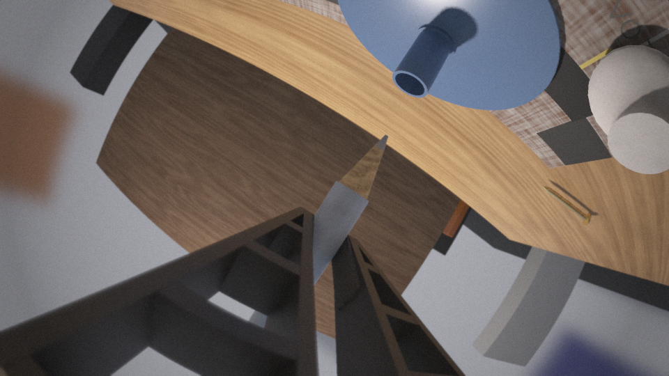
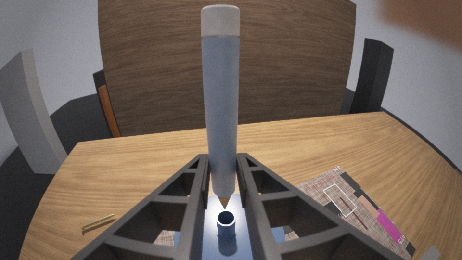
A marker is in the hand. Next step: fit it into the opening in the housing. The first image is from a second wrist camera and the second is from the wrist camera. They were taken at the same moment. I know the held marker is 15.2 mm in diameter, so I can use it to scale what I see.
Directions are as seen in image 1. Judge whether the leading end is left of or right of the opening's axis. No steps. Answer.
Right
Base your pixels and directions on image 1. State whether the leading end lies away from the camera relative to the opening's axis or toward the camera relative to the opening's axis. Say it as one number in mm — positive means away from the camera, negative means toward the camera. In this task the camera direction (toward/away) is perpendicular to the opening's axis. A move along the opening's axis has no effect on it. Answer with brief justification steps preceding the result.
Image 1: leading end at [386, 135], opening at [409, 84]
Image 2: leading end at [224, 208], opening at [225, 217]
Let g be the gap along the axis, d the offset away from image 1's camera, and s the offset to the right in image 1
s ≈ 3.1 mm
In image 1 it looks 22.8 mm out along the axis: 0.85 g + 0.53 d - 0.01 s = 22.8
In image 2 it looks 7.4 mm out along the axis: 0.47 g + 0.85 d - 0.25 s = 7.4
Solving: g = 31.8 mm, d = -8.0 mm
Final answer: -8.0
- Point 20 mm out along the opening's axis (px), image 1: [390, 116]
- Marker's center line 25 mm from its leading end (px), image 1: [354, 187]
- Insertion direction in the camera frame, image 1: [0.53, -0.85, 0.02]
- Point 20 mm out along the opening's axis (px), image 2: [225, 207]
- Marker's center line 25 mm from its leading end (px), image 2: [223, 189]
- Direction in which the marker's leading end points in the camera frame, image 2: [-0.01, 0.85, 0.52]
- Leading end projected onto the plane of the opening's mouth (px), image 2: [225, 225]
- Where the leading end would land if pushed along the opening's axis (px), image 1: [419, 80]
